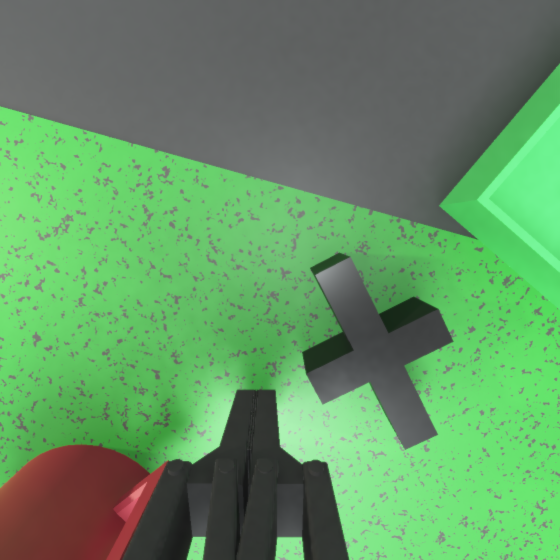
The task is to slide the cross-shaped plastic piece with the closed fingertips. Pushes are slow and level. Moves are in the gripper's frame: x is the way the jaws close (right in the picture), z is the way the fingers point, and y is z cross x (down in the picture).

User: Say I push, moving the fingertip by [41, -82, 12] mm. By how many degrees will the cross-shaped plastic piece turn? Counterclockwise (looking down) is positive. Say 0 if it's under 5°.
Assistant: -41
